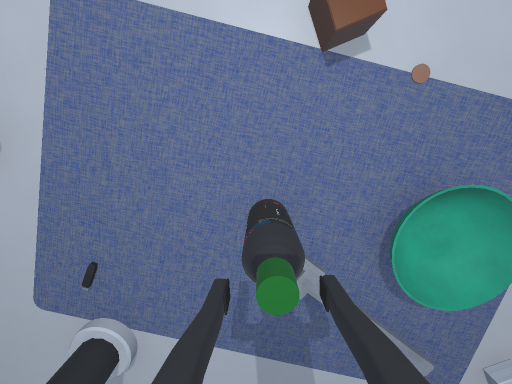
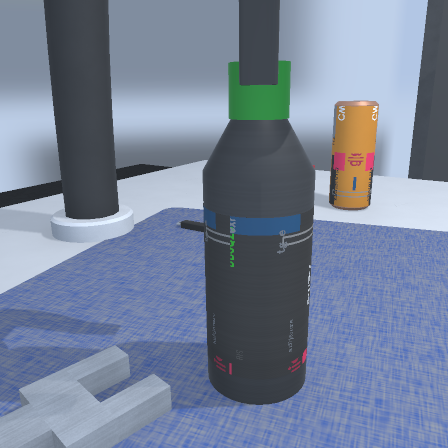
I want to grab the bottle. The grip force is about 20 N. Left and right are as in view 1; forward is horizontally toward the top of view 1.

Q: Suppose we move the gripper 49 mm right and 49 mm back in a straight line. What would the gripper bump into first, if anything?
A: Nothing
